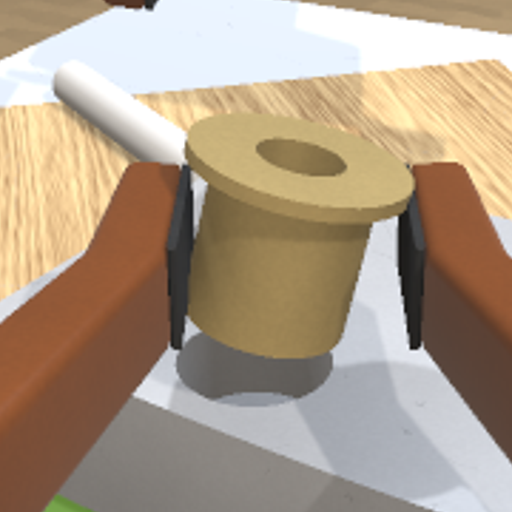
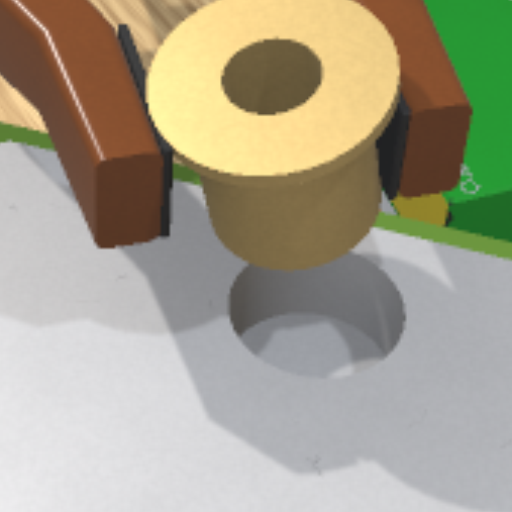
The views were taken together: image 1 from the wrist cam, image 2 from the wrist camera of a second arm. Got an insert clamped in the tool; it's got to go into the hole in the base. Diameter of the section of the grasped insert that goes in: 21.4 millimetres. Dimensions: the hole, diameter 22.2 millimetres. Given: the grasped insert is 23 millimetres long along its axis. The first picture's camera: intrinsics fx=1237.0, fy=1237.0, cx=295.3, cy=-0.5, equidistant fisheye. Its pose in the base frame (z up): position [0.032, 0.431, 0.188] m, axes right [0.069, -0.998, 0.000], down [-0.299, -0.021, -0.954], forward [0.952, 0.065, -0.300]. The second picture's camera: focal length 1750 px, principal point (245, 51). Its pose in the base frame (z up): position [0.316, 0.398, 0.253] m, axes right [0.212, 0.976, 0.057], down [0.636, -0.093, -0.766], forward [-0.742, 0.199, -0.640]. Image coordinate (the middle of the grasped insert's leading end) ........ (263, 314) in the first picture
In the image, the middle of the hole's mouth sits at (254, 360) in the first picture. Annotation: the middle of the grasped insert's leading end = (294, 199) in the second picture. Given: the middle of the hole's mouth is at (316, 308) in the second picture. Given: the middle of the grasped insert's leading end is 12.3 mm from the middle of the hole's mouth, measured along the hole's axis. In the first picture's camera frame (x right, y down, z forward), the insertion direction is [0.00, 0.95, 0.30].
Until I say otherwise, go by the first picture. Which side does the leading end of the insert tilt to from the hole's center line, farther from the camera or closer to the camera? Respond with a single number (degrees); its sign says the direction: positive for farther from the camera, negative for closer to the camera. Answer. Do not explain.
-3

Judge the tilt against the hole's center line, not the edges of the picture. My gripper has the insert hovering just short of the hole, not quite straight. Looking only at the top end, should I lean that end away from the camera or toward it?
Toward the camera.

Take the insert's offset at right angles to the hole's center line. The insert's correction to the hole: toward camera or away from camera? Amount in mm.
Away from camera, 7.4 mm.

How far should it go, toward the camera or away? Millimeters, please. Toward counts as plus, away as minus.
-7.4 mm

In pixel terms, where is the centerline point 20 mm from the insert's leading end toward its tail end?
(296, 177)

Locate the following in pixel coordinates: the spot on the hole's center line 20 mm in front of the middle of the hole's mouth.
(252, 237)

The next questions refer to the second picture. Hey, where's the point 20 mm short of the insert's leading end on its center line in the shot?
(274, 92)

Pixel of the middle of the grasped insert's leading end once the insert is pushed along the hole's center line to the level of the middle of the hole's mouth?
(287, 268)

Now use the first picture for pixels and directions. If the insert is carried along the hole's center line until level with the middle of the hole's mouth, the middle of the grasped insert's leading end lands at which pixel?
(264, 391)
